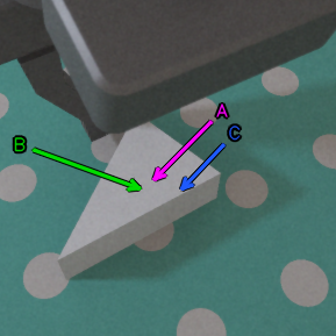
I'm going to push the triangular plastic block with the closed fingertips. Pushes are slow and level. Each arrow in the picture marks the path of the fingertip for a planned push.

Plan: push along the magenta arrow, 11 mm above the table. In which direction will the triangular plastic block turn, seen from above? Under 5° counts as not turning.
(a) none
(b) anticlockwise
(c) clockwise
a
